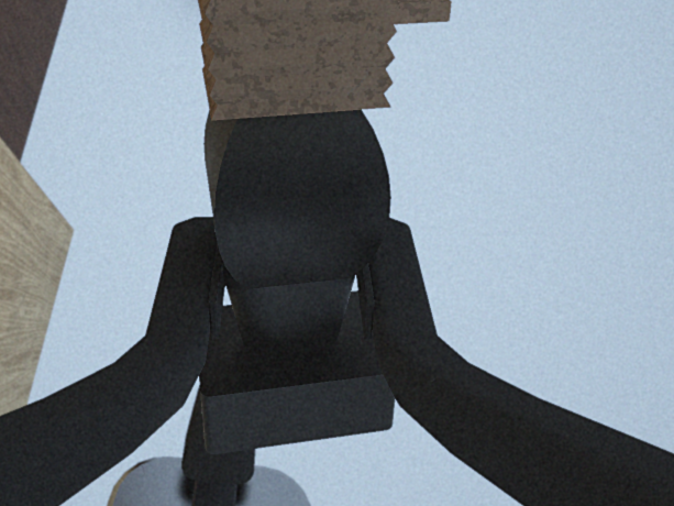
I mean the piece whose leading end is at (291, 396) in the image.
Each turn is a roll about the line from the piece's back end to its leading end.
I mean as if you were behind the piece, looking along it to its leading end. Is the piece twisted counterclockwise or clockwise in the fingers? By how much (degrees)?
counterclockwise, 10 deg
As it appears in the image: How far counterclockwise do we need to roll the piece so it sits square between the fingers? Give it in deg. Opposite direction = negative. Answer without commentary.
-10
